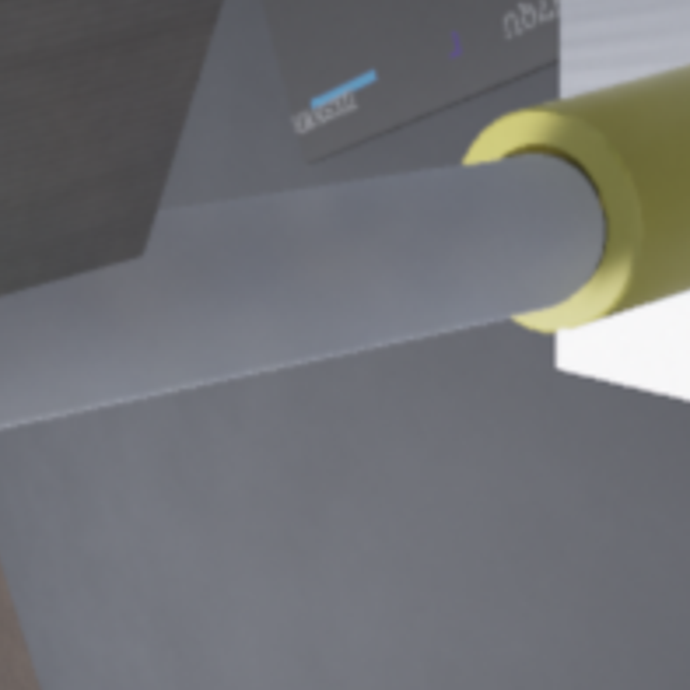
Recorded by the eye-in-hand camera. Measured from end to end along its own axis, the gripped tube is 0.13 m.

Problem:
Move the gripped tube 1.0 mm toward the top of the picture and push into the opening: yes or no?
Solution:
No. Swing the gripped tube's back end 4° toward the bottom of the picture and 9° further from the camera, pivoting on its tip. Then make that move, and guide it straight in.
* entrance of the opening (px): (538, 222)
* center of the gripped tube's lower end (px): (528, 234)
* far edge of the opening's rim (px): (480, 240)
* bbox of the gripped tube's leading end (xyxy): [461, 154, 604, 311]
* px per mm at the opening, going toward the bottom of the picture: 8.1
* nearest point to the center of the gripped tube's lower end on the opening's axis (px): (526, 226)
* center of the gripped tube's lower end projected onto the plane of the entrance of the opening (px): (541, 230)
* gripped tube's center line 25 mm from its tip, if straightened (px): (357, 285)
